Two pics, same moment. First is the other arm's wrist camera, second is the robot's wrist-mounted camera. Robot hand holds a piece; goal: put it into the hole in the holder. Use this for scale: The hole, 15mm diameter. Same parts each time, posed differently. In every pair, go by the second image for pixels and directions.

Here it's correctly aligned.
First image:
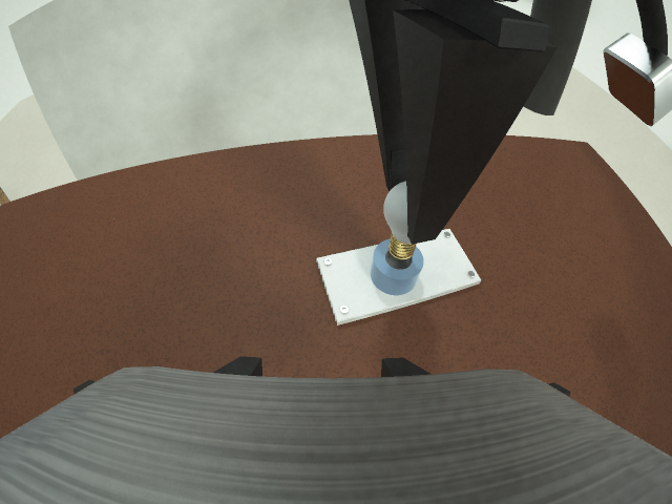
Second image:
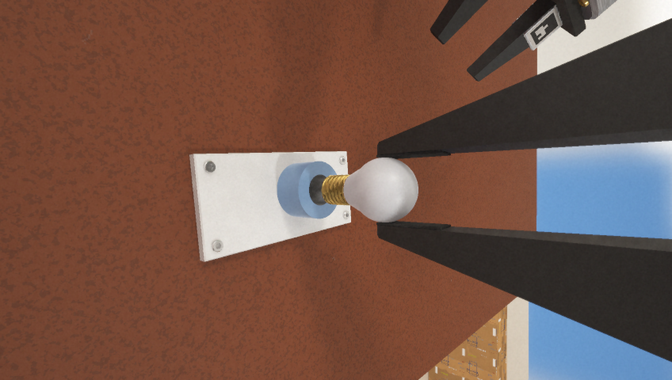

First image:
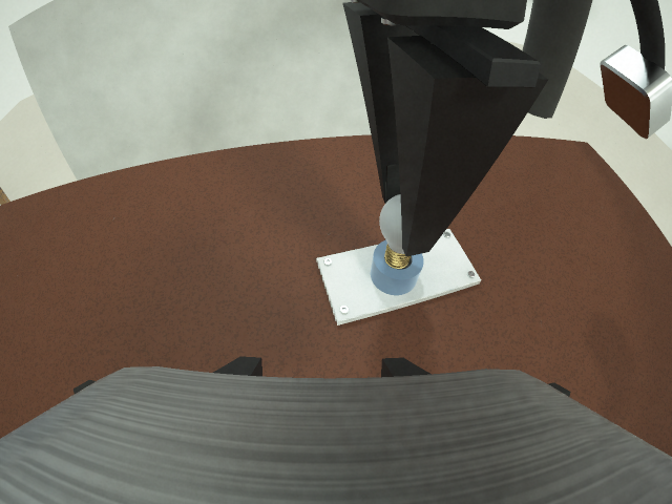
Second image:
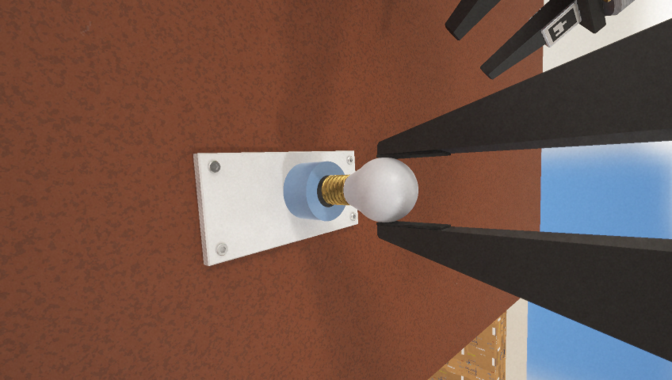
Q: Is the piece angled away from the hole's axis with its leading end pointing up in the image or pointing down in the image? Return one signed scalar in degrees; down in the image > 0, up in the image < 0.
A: 1
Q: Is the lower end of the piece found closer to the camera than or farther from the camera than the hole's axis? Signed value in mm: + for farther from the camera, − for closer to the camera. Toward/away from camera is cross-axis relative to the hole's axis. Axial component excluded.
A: 1.5
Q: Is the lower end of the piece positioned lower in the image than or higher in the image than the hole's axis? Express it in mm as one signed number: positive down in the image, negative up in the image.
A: -0.6
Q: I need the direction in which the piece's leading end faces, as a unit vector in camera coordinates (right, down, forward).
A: [-0.73, 0.00, 0.68]

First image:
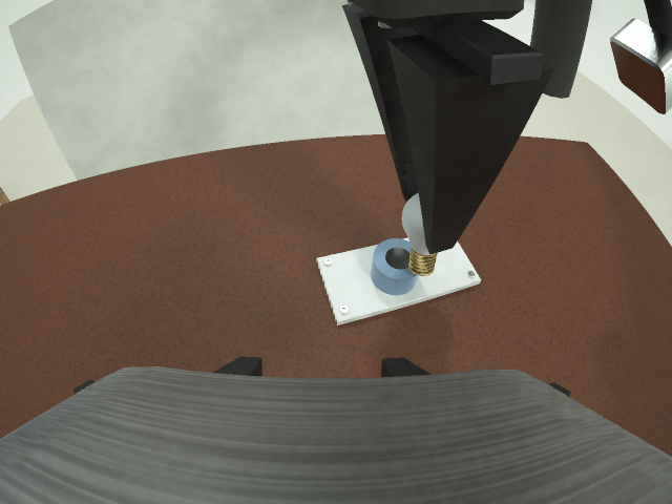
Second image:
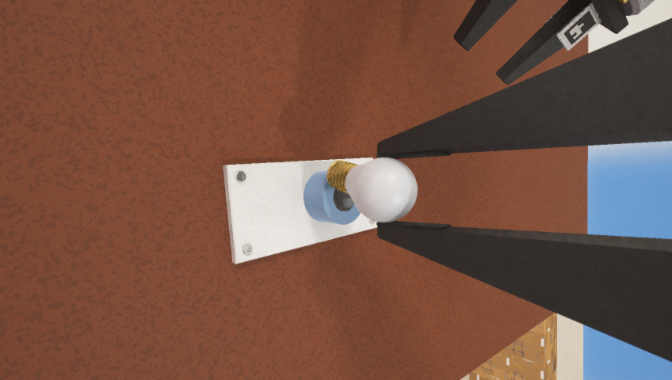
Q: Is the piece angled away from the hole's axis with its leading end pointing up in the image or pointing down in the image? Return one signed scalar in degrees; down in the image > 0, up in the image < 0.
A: -15
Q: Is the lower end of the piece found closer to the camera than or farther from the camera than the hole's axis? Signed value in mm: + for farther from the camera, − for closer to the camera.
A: -8.0
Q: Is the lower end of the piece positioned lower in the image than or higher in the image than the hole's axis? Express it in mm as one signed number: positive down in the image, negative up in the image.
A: -11.3
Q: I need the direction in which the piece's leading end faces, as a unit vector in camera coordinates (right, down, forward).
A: [-0.62, -0.25, 0.75]

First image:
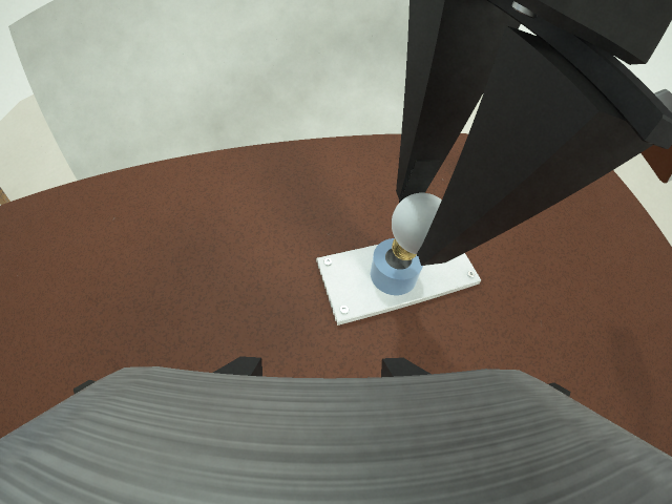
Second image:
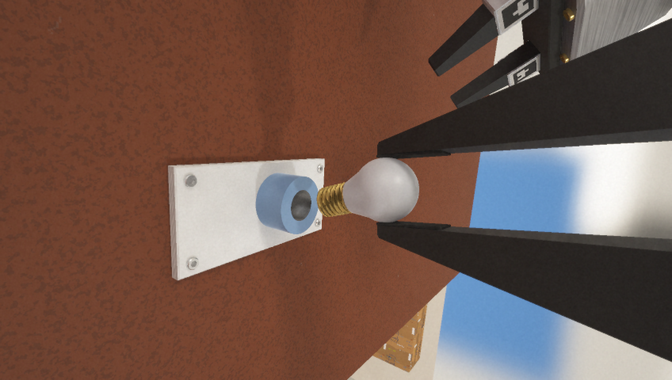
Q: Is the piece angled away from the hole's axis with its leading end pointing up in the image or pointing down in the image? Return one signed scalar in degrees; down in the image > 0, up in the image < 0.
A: 19
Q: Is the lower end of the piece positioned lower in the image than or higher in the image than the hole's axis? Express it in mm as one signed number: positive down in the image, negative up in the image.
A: -3.6
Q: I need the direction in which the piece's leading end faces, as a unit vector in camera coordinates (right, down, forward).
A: [-0.83, 0.19, 0.52]

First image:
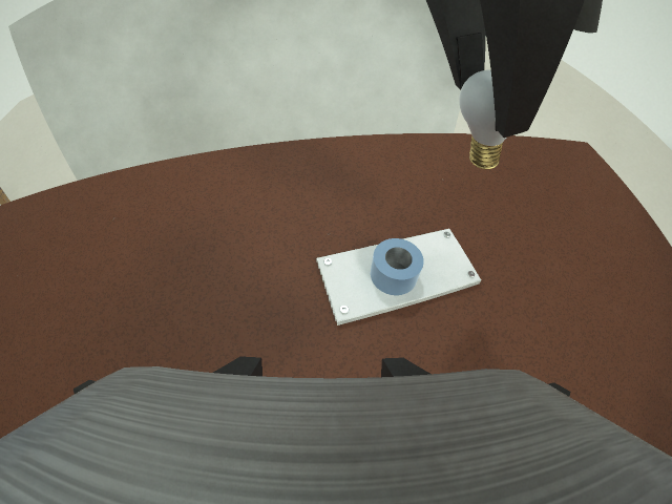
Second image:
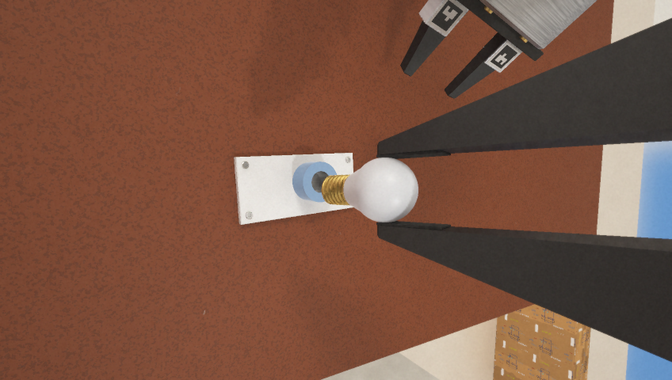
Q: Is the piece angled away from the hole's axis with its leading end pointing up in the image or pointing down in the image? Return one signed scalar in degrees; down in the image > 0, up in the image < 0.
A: 4
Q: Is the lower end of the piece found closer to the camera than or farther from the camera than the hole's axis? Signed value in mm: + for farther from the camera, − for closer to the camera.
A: -31.3
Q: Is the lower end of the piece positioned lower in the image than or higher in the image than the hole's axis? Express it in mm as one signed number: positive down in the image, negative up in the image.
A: 4.0
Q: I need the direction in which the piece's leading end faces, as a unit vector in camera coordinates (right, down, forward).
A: [-0.73, 0.00, 0.68]
